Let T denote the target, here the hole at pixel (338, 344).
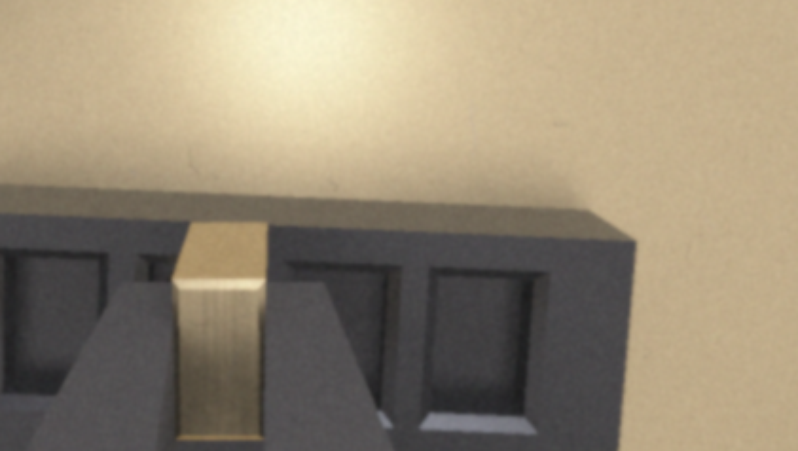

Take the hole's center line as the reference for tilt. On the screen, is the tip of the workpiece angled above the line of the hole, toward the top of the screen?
Yes
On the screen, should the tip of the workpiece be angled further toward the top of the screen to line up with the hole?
No
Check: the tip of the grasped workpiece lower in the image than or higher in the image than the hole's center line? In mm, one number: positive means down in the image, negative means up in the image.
-19.0
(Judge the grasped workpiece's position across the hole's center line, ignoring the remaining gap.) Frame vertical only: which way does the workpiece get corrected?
Toward the bottom
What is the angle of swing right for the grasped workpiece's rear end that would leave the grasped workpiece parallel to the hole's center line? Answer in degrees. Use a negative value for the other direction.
-1
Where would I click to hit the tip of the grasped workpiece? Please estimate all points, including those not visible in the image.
[230, 286]
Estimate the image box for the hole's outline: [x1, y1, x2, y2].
[287, 272, 390, 415]
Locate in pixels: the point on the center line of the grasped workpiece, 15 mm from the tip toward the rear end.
[224, 322]
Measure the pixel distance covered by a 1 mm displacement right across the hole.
6.0
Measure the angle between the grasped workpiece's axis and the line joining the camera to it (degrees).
16
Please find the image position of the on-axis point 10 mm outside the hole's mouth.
[341, 363]
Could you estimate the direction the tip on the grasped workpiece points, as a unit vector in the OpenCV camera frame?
[0.00, -0.16, 0.99]
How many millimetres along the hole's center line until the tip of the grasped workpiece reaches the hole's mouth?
36.6 mm
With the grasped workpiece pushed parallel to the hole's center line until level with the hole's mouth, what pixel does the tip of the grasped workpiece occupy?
[241, 231]
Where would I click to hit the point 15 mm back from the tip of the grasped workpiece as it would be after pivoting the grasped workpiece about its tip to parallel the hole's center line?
[223, 318]
